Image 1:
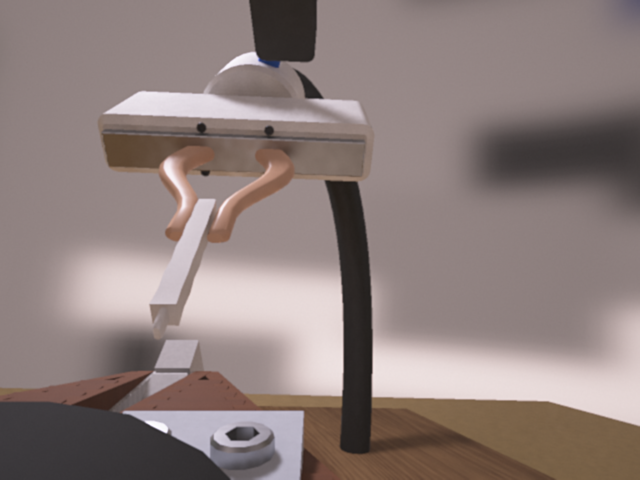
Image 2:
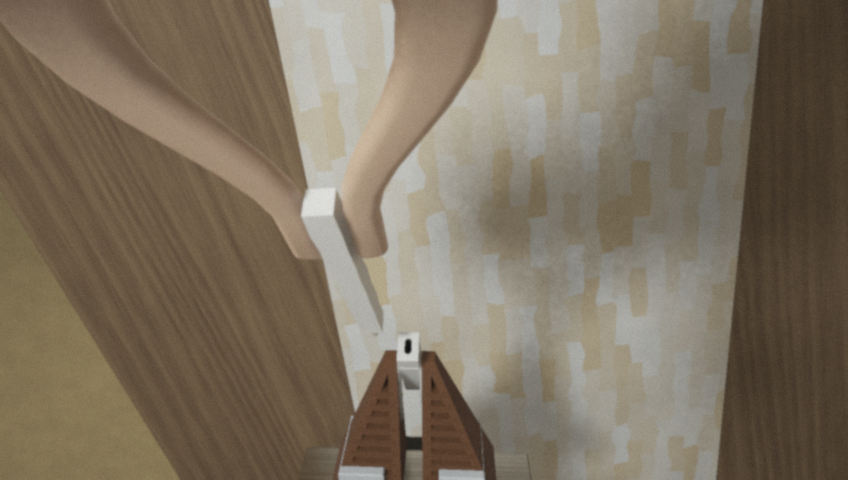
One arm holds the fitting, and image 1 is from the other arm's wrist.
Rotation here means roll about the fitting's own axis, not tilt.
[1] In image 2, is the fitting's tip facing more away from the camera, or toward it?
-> away
